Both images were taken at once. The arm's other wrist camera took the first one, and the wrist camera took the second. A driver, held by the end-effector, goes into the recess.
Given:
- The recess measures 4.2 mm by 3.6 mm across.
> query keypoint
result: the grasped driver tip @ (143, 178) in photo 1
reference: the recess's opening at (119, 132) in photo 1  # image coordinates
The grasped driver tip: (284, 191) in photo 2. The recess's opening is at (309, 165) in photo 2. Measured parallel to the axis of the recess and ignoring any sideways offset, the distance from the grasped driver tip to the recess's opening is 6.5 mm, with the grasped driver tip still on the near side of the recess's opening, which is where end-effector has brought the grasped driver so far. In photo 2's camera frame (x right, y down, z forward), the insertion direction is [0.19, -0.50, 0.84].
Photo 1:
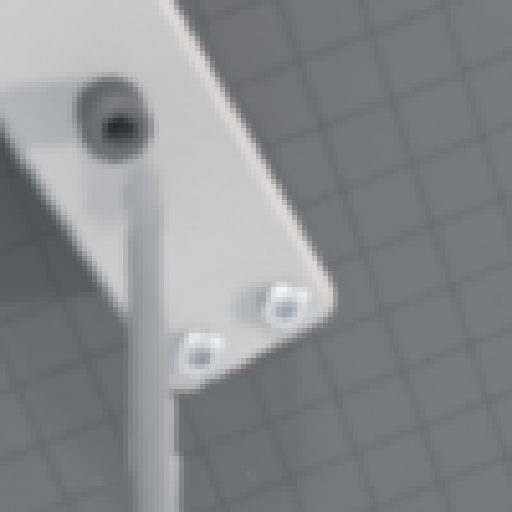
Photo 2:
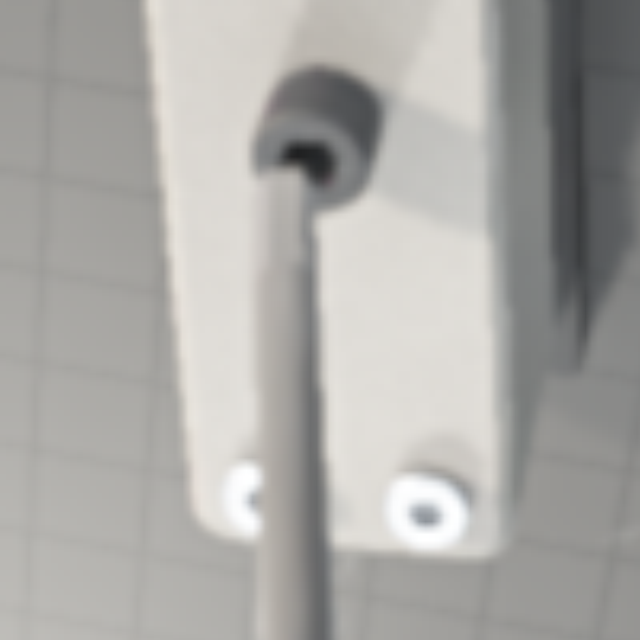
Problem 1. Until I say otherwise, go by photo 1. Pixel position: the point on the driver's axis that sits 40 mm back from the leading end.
(151, 447)
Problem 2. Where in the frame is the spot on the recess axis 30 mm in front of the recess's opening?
(182, 284)
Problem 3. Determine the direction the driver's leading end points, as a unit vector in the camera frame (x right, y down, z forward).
[-0.01, -0.50, 0.86]
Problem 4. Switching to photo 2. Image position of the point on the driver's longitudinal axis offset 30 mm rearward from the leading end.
(293, 513)
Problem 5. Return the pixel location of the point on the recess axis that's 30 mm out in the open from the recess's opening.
(208, 468)
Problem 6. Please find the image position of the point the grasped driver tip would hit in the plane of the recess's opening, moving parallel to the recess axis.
(304, 132)
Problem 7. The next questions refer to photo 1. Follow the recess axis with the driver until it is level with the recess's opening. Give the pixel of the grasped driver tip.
(131, 148)
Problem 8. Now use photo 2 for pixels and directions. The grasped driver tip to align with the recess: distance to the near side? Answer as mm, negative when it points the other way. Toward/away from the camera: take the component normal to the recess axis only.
-2.2
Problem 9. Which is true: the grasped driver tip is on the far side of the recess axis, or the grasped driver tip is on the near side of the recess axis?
Near side
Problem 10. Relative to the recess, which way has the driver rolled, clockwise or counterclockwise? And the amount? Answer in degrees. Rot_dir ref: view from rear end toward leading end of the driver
Hard to tell from this view: probably between 7 degrees clockwise and 23 degrees counterclockwise. A closer look or another angle would help.
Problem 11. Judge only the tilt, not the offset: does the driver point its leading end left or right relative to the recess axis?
Left
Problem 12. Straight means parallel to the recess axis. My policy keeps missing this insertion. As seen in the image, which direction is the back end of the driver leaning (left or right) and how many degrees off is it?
Right, 11 degrees
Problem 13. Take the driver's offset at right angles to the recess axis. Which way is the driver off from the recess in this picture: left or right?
left
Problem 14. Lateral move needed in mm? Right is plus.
0.9 mm
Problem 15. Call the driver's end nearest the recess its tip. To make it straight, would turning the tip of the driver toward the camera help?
Yes
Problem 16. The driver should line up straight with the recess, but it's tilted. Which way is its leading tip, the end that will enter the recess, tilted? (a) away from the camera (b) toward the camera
a
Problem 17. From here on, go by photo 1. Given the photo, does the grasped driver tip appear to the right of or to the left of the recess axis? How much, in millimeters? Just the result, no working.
Right, 0.5 mm
